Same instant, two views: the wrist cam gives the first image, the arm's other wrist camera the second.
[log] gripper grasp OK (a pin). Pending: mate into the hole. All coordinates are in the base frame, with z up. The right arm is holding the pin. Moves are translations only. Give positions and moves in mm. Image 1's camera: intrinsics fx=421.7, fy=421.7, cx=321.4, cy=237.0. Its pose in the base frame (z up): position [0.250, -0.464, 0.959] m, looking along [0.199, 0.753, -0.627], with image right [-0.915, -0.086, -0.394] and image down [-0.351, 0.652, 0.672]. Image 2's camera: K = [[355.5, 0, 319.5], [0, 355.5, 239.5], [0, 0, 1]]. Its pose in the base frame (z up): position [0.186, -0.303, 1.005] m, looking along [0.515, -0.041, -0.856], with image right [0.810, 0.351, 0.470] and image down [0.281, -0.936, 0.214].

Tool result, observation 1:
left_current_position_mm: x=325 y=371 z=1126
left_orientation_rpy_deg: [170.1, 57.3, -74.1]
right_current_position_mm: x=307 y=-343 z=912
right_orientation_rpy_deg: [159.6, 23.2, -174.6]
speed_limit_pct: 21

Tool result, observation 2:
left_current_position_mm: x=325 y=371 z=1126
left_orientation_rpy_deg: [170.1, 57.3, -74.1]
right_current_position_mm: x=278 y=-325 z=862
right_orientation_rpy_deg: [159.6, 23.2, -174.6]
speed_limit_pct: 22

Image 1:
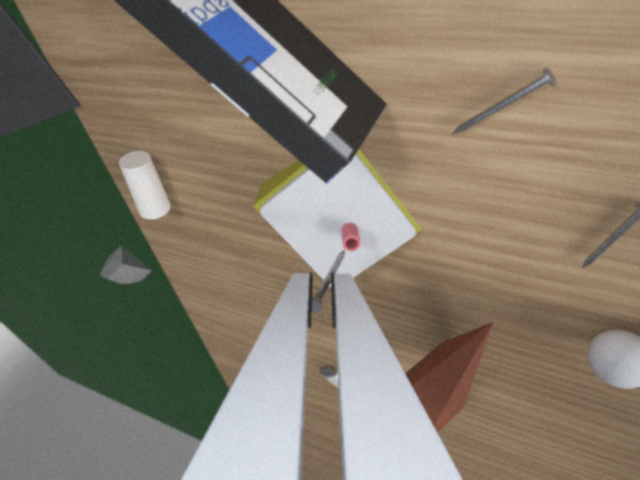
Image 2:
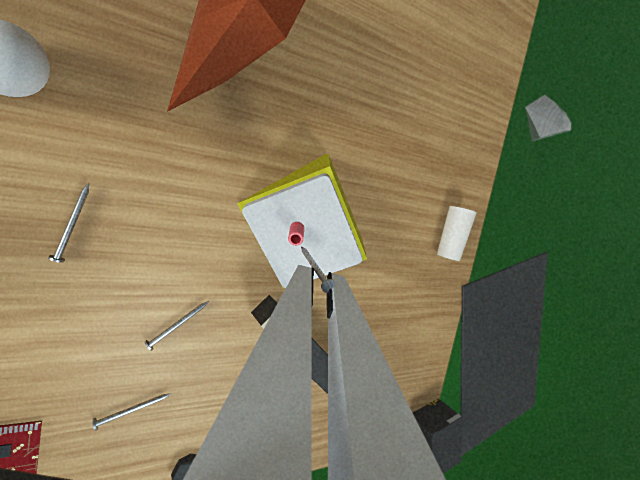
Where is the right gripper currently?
x=278 y=-325 z=862
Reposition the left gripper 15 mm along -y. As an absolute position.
x=325 y=356 z=1126
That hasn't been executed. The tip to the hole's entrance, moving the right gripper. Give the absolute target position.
x=277 y=-323 z=855
